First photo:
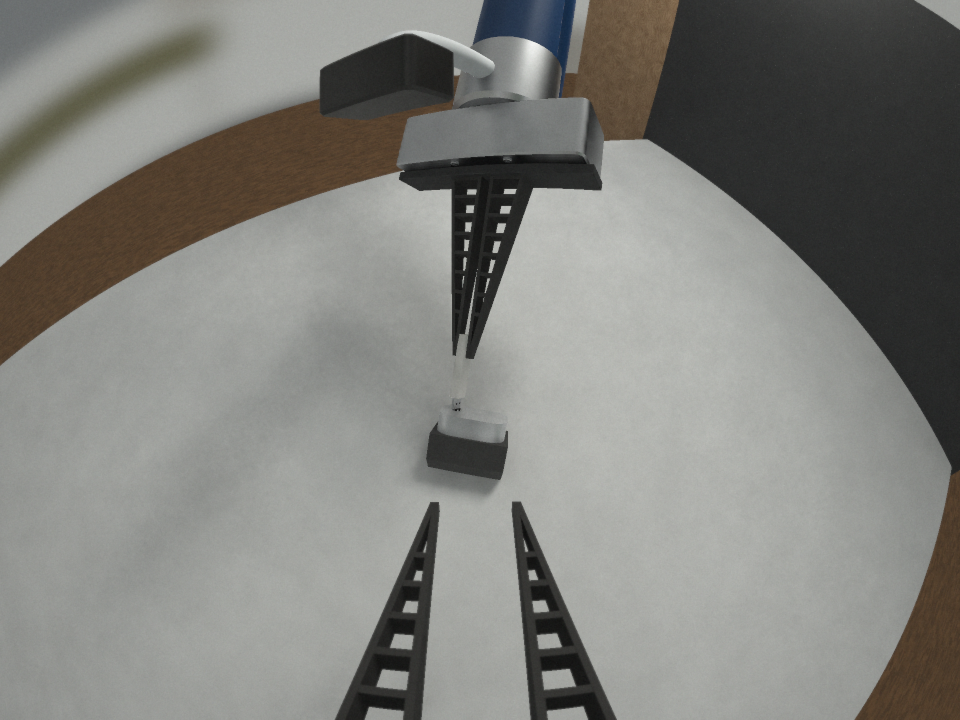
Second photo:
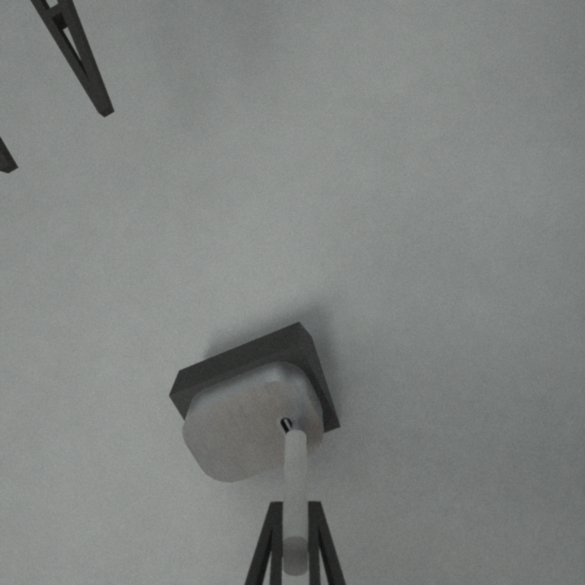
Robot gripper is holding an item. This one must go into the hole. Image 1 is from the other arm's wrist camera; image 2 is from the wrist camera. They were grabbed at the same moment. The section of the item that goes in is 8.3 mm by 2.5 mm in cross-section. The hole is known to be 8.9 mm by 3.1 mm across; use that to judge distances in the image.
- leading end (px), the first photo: [455, 408]
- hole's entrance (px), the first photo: [457, 409]
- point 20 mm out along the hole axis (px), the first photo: [462, 376]
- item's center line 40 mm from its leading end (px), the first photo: [465, 342]
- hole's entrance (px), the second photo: [289, 429]
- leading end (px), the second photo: [296, 431]
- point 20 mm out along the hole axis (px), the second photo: [288, 476]
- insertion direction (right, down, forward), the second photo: [-0.01, -0.36, 0.93]
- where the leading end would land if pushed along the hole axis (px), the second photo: [296, 431]
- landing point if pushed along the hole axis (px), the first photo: [455, 408]
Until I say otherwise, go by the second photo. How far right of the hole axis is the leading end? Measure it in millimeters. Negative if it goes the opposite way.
1.9
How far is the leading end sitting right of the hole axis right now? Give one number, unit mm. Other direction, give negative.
1.9
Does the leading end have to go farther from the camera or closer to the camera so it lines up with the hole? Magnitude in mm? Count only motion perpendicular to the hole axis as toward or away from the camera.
closer, 0.5 mm
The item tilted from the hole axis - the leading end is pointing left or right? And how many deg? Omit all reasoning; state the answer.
0°
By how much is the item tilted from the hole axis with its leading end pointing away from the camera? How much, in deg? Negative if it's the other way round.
0
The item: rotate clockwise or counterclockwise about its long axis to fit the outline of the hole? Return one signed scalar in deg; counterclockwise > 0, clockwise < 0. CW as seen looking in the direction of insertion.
24
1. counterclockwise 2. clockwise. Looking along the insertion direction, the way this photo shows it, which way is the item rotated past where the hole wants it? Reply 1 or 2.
2
